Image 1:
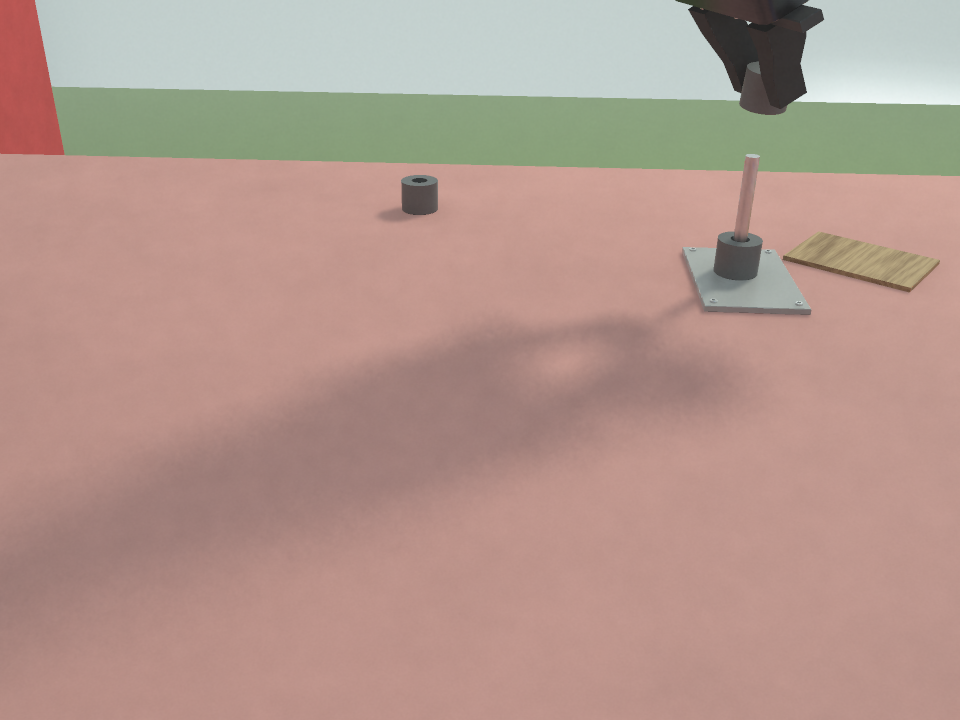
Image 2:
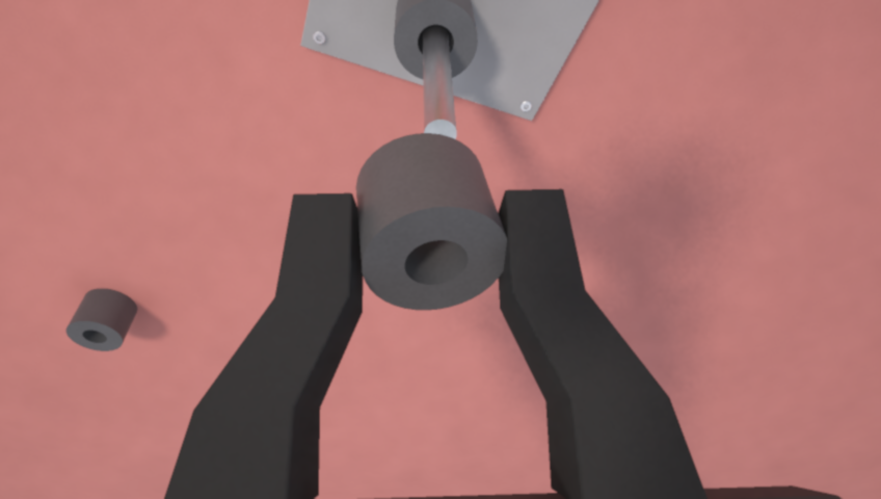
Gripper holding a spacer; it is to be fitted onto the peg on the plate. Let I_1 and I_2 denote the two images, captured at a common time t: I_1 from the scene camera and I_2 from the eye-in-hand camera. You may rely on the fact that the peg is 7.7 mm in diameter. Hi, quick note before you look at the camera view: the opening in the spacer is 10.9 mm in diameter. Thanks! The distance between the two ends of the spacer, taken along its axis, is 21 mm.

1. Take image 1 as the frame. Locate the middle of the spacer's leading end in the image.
[762, 106]
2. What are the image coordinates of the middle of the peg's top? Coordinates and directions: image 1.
[752, 155]
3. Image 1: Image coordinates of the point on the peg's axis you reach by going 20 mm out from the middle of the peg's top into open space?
[758, 119]
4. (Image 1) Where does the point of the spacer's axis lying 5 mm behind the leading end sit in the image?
[764, 97]
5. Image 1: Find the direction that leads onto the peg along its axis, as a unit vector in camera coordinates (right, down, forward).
[-0.01, 0.88, 0.47]
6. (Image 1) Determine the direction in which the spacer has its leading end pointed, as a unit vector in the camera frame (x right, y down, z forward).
[-0.04, 0.82, 0.57]
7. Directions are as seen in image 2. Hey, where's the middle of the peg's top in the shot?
[440, 133]
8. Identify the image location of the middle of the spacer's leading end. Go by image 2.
[420, 187]
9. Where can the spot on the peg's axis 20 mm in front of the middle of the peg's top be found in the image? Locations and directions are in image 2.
[443, 187]
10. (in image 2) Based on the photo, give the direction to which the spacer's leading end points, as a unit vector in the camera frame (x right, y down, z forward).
[-0.16, -0.70, 0.69]
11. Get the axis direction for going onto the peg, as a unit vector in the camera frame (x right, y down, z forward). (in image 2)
[-0.03, -0.71, 0.70]
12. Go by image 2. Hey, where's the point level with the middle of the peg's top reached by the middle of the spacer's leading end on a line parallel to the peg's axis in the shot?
[420, 117]
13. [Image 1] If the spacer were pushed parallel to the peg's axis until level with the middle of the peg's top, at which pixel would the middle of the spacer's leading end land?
[755, 153]
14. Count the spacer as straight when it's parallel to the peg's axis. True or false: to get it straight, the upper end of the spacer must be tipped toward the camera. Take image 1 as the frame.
False
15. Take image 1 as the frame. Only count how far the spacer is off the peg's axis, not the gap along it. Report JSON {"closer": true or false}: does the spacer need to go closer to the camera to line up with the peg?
{"closer": true}
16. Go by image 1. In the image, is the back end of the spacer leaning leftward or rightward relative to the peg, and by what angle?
Rightward, 4°
